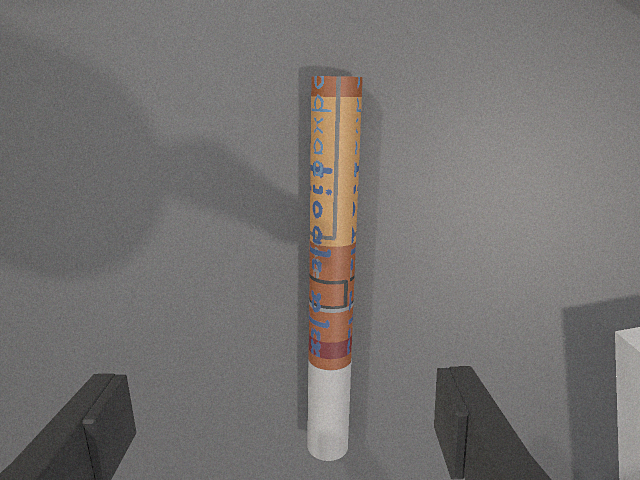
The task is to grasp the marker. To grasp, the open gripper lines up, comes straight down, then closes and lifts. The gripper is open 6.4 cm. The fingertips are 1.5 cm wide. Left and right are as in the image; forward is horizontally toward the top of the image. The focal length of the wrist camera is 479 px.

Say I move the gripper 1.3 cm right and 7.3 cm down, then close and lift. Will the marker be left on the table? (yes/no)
no

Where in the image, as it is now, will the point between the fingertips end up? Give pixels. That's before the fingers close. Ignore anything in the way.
(335, 274)

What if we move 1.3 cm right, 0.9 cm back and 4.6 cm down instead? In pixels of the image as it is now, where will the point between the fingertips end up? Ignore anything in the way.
(338, 331)

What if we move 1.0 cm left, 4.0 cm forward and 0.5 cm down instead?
(228, 212)

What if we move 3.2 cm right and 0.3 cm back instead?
(432, 413)
